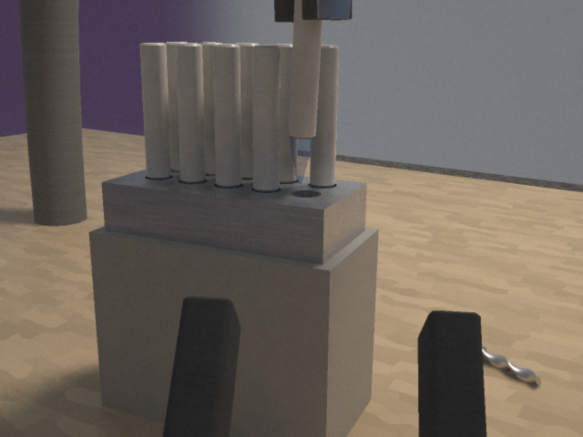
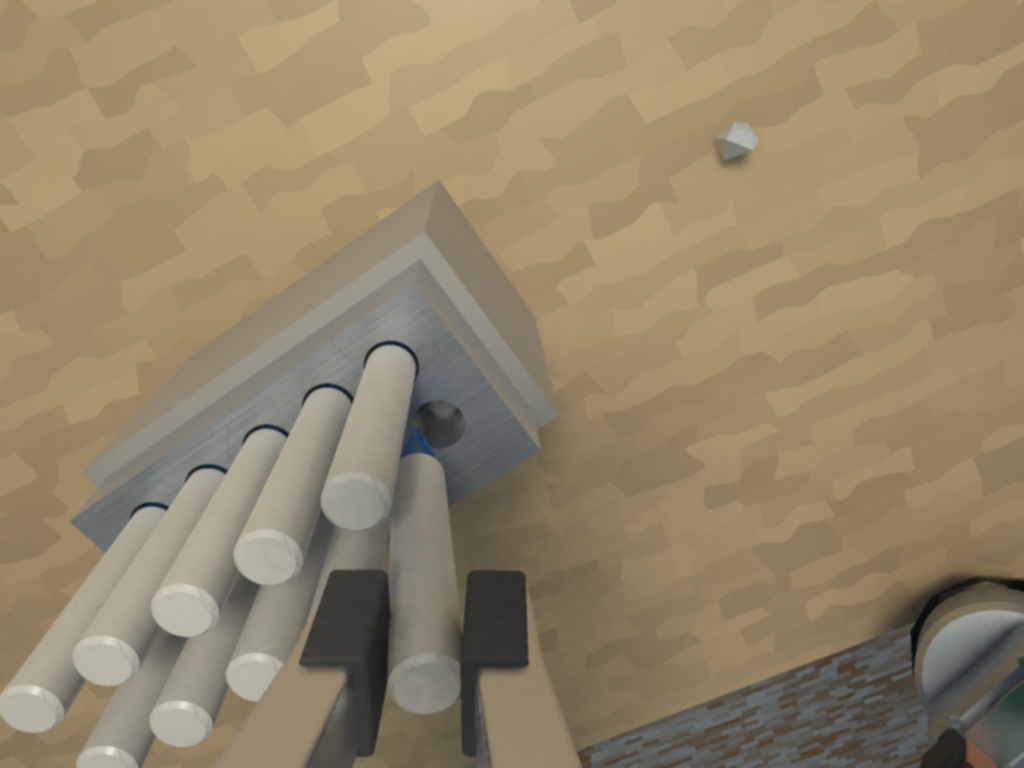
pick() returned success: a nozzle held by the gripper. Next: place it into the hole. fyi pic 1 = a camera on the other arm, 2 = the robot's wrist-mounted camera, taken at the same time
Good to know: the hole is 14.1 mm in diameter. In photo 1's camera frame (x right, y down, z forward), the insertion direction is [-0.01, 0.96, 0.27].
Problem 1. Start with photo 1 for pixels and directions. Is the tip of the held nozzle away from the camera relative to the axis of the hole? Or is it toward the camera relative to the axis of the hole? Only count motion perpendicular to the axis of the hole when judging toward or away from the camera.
Away
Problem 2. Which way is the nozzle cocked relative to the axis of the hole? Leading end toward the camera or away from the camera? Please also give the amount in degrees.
Away, 4.5 deg
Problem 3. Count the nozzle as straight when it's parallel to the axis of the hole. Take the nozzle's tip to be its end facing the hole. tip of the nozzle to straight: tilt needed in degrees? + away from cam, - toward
-4.5°
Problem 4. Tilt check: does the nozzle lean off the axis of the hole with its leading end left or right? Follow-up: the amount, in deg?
Left, 2.3 deg
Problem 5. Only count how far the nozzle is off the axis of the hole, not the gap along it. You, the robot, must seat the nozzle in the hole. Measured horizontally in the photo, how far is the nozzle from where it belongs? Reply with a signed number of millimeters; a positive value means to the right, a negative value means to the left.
-3 mm
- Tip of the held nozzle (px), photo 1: (299,183)
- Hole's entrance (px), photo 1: (305,193)
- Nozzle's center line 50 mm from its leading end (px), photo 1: (305,73)
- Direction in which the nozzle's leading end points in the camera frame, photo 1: [-0.05, 0.94, 0.35]
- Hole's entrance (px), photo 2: (438,424)
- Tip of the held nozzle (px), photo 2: (415,431)
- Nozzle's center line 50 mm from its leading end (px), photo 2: (420,545)
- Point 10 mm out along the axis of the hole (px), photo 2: (436,442)
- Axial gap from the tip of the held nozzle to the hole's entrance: 4 mm
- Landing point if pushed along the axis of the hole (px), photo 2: (416,425)
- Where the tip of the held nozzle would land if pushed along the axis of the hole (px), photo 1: (299,191)
